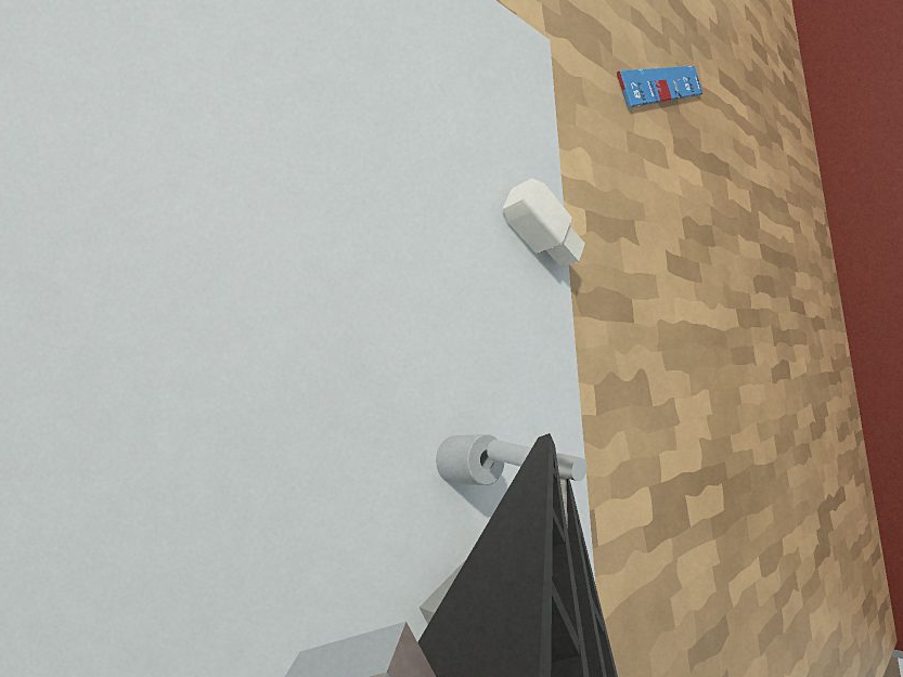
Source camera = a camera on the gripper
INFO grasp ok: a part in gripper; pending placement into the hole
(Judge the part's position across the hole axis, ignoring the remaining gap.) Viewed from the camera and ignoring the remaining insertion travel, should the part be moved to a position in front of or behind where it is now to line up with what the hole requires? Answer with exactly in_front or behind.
behind

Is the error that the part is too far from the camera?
No

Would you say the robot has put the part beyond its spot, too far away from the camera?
No

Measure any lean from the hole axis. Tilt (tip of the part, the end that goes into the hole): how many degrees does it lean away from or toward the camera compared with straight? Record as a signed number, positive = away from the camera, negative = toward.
2°

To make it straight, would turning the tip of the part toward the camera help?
Yes

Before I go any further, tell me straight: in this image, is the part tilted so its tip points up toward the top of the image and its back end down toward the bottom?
Yes

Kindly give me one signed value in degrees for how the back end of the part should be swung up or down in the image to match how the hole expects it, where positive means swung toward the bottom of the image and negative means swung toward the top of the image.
-9°

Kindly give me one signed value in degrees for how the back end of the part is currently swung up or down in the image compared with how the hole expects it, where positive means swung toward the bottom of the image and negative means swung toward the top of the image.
+9°

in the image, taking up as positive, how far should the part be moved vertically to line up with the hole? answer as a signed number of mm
-3.6 mm
